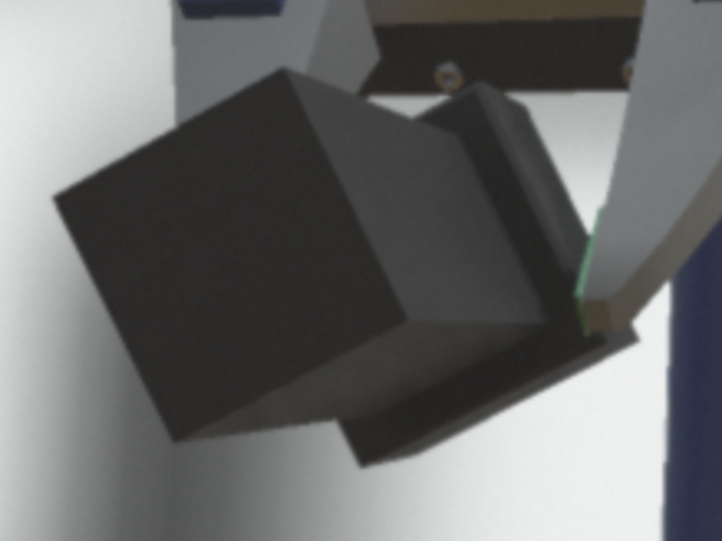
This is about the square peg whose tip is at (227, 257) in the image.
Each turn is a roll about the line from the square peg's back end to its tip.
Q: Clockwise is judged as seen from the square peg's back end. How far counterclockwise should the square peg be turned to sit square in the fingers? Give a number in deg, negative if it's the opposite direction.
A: +27
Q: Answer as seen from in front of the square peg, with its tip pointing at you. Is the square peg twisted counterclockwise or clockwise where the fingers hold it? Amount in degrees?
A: Counterclockwise, 27 deg
